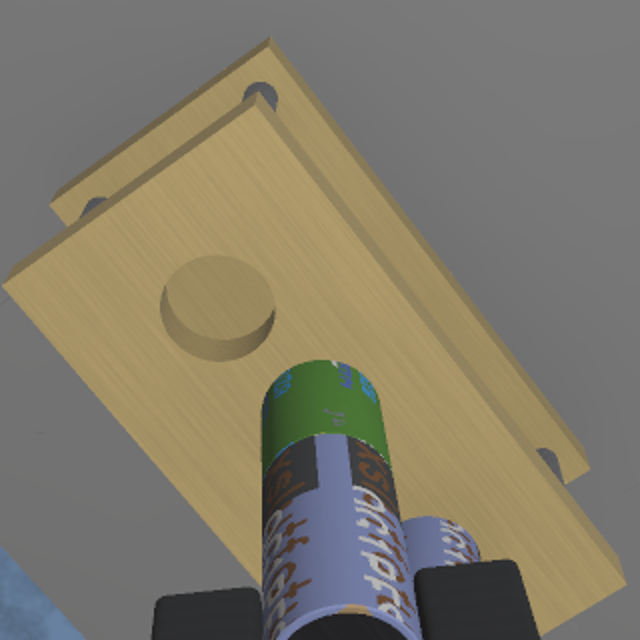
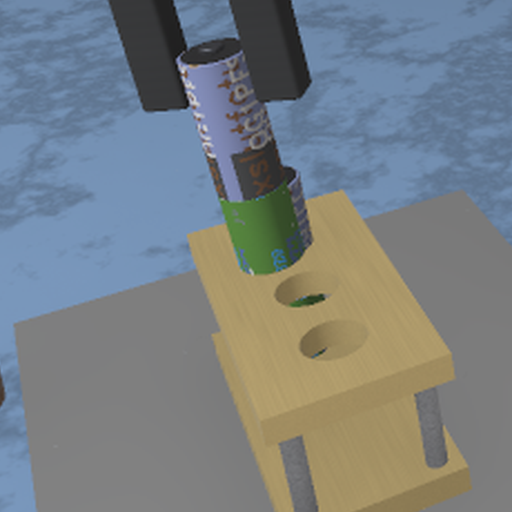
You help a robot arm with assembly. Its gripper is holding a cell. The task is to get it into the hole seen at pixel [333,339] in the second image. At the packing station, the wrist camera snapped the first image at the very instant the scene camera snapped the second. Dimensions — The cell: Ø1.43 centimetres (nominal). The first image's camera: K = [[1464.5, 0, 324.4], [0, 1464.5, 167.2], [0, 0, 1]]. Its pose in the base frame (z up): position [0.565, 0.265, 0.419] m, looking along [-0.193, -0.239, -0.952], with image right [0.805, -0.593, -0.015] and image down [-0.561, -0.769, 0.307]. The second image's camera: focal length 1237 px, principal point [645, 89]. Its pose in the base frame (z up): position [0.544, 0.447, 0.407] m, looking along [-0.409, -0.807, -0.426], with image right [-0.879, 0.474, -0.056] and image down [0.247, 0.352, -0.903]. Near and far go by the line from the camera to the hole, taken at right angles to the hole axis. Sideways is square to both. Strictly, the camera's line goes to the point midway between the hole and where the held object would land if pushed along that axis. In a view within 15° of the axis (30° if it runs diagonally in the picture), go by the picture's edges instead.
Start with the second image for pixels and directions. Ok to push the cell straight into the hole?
No. Tilt the cell's back end 3 degrees right, pivoting on its leading end. Shift the cell 9.0 mm right and 11.8 mm to the near side. Then slide it straight in.
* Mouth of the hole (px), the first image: [217, 309]
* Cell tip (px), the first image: [321, 413]
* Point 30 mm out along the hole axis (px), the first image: [194, 418]
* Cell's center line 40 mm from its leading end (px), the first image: [339, 610]
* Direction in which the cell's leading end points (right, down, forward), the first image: [-0.05, -0.30, 0.95]
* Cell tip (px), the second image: [272, 257]
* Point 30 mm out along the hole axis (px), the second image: [310, 222]
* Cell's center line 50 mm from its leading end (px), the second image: [212, 50]
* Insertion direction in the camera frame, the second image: [0.06, 0.90, 0.43]
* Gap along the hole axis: 16.8 mm
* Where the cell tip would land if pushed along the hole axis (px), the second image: [286, 320]
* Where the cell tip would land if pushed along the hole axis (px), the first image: [323, 353]

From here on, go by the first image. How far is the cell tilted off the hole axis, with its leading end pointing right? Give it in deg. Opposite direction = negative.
-3

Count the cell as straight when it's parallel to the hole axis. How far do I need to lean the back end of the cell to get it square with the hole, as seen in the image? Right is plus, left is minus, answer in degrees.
-3°
